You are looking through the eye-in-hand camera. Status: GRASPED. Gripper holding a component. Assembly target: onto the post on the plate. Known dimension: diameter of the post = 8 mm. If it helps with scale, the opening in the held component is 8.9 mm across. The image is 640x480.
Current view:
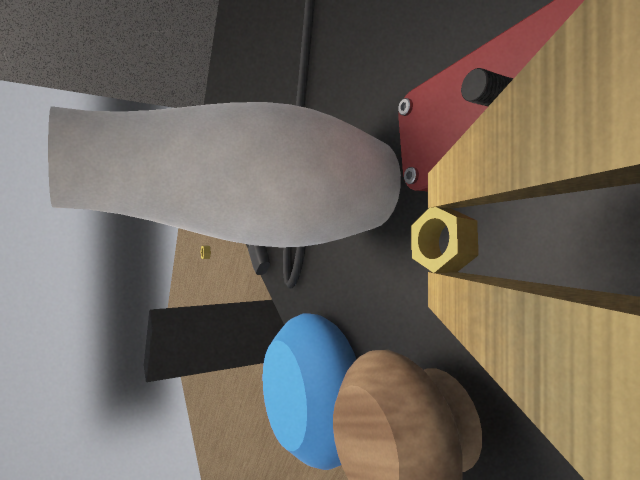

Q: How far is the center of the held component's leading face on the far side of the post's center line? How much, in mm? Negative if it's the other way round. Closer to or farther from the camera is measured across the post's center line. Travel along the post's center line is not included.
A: -13.1
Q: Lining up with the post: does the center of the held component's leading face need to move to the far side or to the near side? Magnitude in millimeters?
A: 13.1 mm to the far side
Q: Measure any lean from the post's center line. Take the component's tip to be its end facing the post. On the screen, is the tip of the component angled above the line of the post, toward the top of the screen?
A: No
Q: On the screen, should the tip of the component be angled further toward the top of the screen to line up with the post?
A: Yes
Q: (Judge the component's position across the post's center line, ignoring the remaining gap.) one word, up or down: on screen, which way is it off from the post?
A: down
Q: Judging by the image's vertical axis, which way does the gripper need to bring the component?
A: Up
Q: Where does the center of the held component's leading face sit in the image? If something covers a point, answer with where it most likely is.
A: [454, 241]
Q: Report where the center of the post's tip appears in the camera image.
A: [473, 84]
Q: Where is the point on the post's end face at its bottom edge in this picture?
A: [469, 101]
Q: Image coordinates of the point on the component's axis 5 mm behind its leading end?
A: [438, 239]
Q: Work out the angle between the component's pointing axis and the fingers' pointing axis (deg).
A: 69
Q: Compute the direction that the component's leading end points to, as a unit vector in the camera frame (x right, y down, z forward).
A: [0.85, 0.09, 0.52]
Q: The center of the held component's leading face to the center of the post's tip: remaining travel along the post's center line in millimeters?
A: 9.5 mm
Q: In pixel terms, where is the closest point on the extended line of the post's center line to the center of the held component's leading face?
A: [445, 76]
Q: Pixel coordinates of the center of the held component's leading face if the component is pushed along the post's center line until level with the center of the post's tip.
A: [482, 241]
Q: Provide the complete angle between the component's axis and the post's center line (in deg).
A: 5
